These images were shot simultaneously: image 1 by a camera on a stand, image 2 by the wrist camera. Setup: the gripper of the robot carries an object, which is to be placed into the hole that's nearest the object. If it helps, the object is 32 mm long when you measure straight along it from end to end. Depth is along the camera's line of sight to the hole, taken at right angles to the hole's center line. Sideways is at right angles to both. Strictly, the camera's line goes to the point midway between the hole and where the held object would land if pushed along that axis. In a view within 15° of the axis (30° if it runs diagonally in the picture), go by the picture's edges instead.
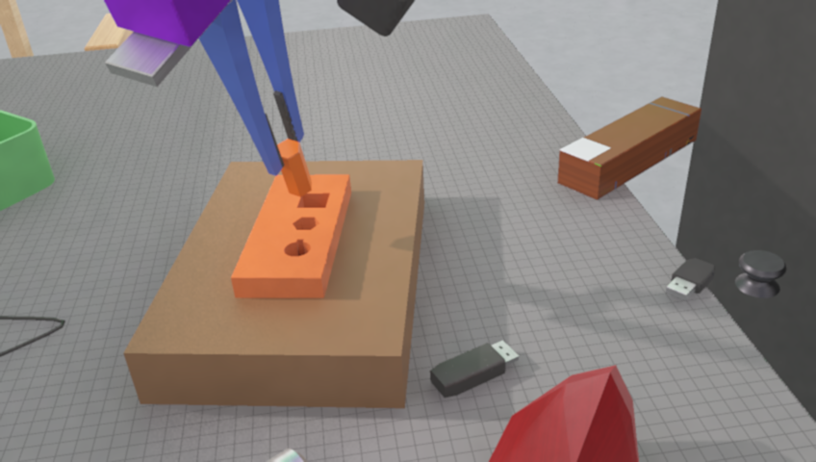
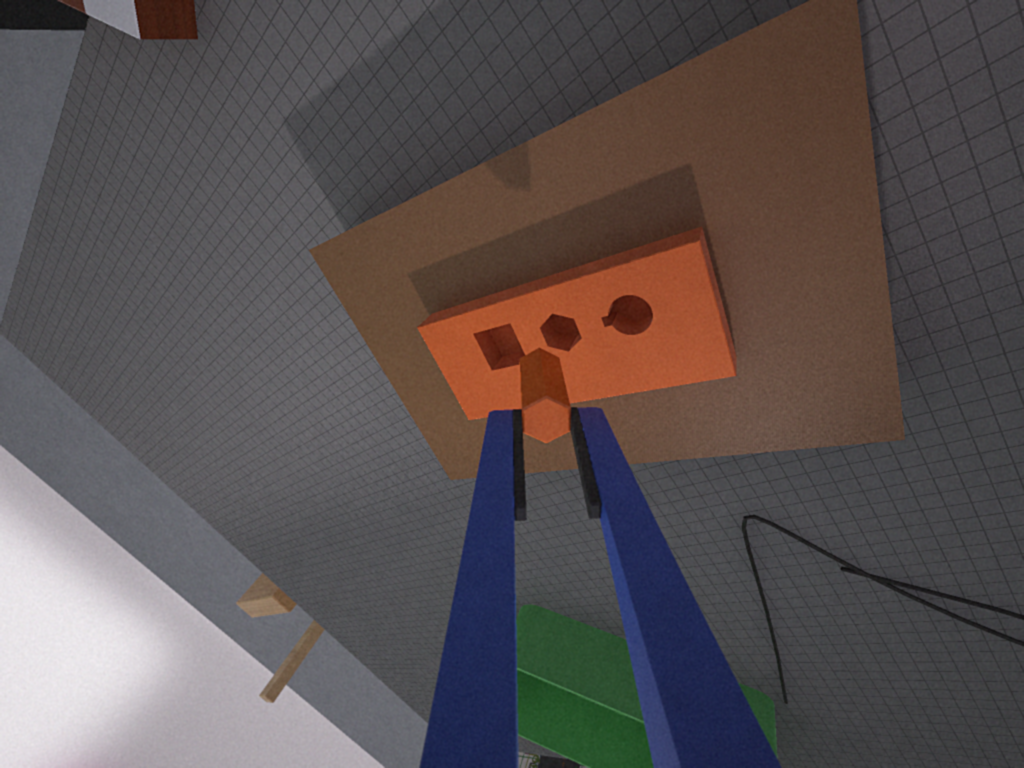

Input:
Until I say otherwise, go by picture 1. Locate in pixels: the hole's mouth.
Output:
[305, 223]
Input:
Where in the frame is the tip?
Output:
[300, 187]
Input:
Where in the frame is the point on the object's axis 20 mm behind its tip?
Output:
[292, 163]
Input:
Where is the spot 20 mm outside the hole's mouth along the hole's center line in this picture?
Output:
[301, 192]
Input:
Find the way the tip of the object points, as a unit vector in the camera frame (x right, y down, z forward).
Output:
[0.09, 0.57, 0.82]
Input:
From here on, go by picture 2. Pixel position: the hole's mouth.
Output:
[560, 332]
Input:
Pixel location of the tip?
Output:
[539, 367]
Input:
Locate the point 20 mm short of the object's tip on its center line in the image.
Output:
[543, 398]
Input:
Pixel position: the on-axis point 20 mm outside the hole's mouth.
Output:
[543, 362]
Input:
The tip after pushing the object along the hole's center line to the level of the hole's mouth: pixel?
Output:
[559, 333]
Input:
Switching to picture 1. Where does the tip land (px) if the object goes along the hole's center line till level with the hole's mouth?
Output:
[305, 223]
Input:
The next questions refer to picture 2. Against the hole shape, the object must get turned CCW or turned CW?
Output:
CCW
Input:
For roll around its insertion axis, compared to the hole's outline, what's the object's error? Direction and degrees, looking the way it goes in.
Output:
Clockwise 22.5°
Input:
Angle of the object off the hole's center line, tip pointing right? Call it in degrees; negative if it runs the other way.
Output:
-15.4
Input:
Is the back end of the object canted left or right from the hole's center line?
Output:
right
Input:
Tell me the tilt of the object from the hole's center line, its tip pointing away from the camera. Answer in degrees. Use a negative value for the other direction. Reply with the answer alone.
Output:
16.8
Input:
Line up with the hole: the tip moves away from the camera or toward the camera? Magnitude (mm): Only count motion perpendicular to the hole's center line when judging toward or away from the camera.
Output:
toward, 0.4 mm
